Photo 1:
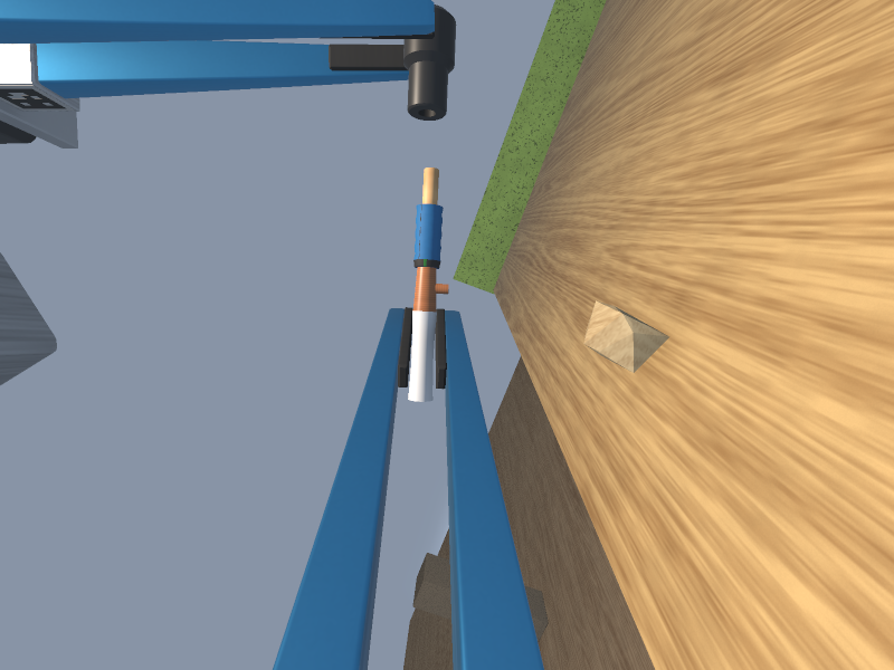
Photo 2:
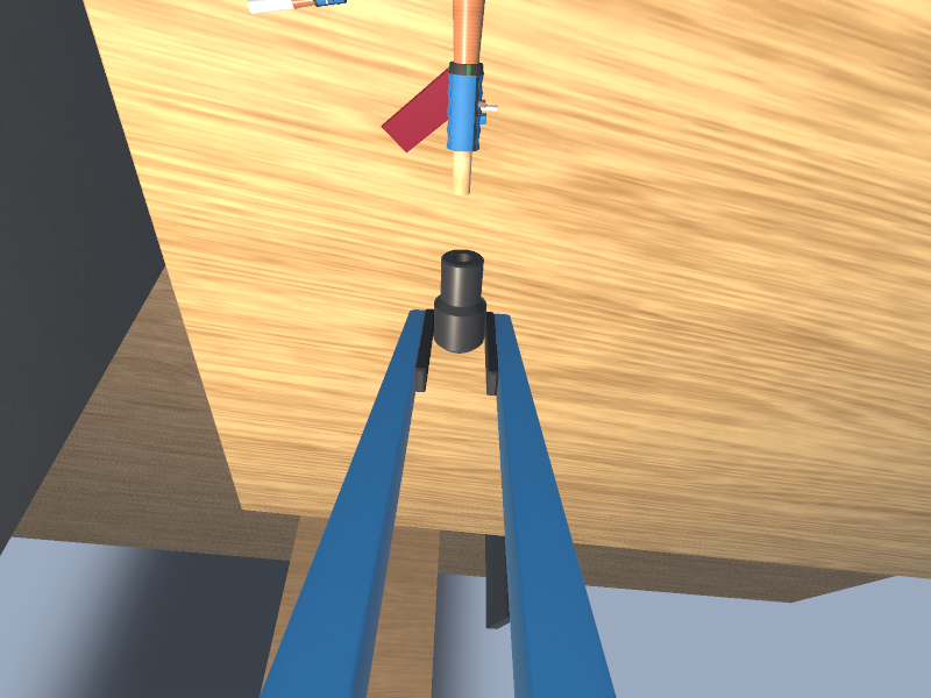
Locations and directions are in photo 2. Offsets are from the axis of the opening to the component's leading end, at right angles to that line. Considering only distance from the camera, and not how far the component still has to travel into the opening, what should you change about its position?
Move it closer to the camera
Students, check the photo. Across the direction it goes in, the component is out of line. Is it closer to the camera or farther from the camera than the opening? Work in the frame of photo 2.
Farther
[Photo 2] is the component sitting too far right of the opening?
no
